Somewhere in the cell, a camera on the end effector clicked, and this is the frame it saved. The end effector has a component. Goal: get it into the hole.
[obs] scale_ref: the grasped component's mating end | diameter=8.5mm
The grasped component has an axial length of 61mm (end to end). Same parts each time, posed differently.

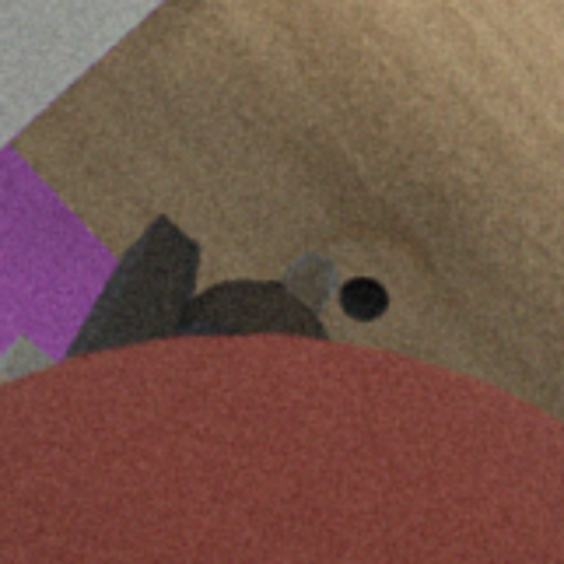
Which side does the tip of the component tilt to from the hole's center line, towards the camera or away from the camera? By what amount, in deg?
away, 6°
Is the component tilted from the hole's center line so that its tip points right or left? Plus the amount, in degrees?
right, 8°
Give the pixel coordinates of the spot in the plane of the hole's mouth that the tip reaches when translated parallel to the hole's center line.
(320, 255)
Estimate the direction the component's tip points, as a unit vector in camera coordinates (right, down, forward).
[0.30, -0.23, 0.93]

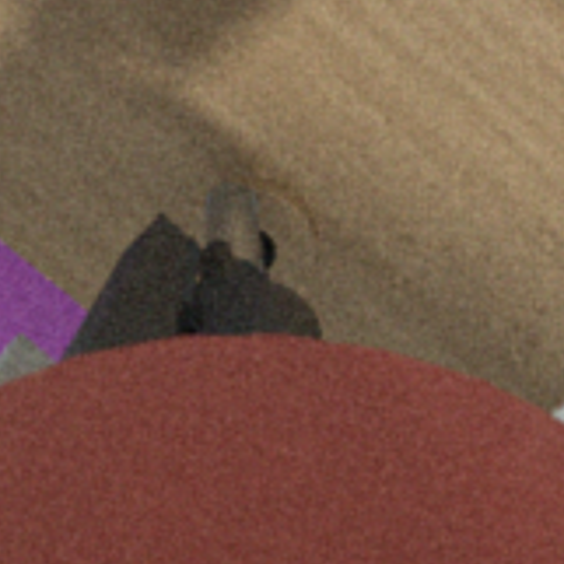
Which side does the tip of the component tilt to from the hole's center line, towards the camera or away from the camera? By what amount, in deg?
towards, 4°
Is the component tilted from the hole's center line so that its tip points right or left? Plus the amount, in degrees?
left, 13°
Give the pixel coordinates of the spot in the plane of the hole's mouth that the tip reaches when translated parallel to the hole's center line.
(232, 199)
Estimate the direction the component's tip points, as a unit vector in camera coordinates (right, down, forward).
[-0.03, -0.52, 0.86]

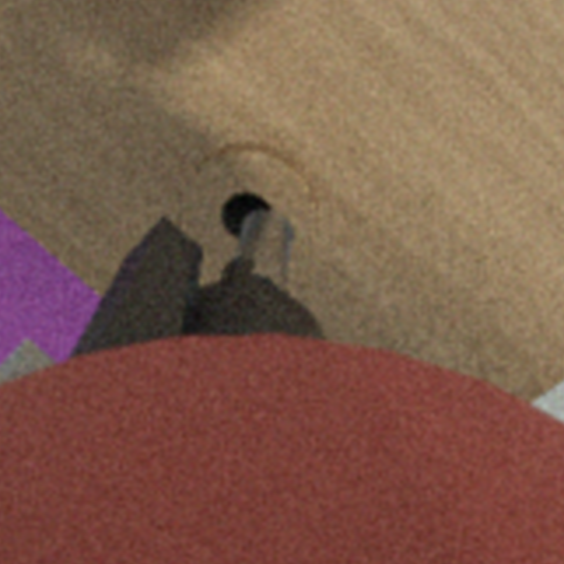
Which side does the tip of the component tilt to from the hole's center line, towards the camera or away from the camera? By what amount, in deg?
towards, 1°
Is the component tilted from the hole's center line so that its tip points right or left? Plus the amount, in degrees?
left, 3°
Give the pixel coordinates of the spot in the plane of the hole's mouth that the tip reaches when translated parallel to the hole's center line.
(268, 229)
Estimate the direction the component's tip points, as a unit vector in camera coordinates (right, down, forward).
[0.12, -0.42, 0.90]
